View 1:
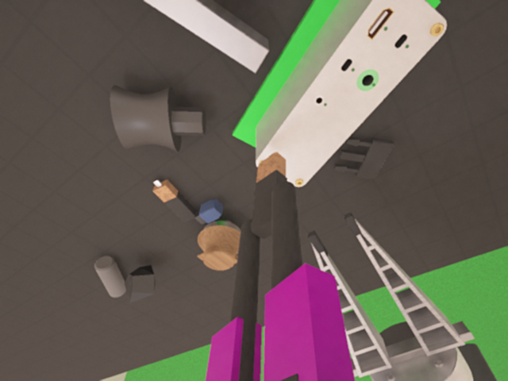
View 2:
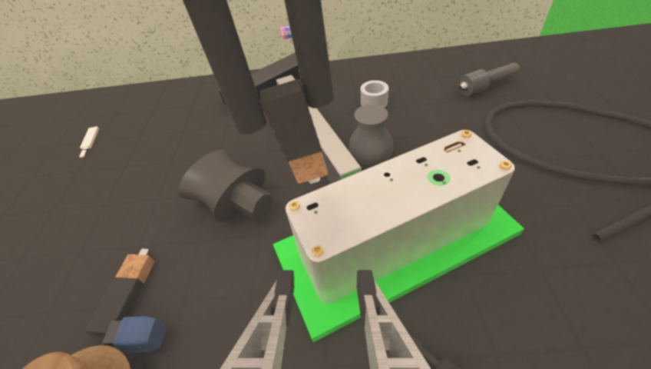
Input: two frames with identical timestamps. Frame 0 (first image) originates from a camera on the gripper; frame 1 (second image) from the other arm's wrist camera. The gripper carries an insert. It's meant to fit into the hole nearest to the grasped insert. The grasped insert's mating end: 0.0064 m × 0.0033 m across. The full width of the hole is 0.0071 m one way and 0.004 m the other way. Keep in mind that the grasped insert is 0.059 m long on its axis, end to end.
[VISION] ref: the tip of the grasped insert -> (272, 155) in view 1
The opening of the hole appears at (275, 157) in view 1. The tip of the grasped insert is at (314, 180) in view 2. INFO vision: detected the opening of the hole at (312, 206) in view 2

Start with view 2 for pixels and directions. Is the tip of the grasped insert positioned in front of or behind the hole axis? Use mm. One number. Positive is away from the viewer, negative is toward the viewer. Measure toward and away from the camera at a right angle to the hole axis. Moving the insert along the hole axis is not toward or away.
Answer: 8
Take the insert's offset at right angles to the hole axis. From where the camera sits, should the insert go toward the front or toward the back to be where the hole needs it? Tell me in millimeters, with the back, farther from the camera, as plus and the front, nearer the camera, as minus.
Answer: -8 mm
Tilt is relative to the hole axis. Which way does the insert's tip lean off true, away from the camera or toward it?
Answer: Away
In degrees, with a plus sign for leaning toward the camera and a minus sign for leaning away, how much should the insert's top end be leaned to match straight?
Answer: -2°
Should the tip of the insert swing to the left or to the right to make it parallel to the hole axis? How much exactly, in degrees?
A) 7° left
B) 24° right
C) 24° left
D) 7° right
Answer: A
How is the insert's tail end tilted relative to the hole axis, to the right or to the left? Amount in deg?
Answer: Left, 7°
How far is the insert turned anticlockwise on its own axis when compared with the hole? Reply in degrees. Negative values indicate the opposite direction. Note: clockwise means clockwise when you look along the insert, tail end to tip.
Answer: -14
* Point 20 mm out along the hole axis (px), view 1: (276, 174)
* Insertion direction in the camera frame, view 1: [0.01, -0.64, 0.77]
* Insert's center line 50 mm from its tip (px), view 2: (286, 108)
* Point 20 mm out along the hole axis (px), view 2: (307, 182)
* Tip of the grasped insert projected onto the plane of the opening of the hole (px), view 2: (317, 193)
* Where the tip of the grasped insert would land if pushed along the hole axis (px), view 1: (271, 146)
